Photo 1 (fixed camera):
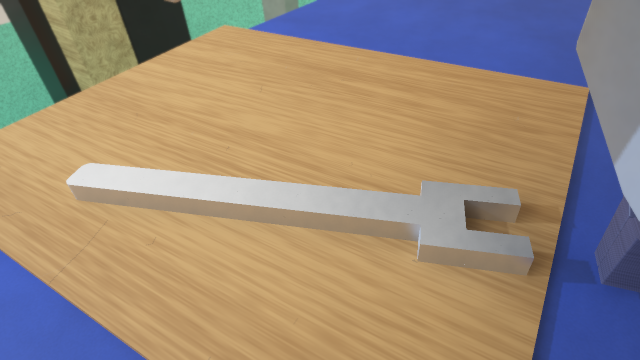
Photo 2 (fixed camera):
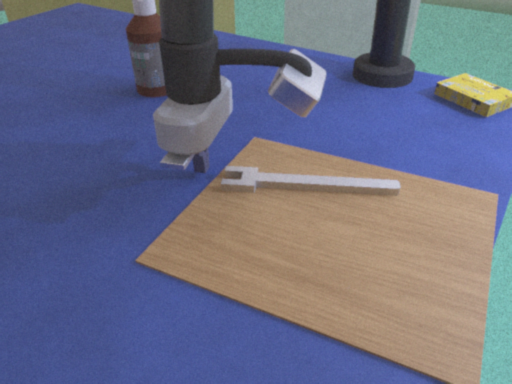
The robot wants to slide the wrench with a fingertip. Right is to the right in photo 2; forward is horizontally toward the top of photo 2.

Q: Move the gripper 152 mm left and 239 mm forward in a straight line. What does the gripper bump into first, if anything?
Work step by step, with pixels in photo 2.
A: Path of the gripper's tip: (202, 169) to (115, 80)
Height above the table: 4 mm to 4 mm
After 149 mm, the body of the gripper hits the bottle at (157, 62).
Answer: The bottle
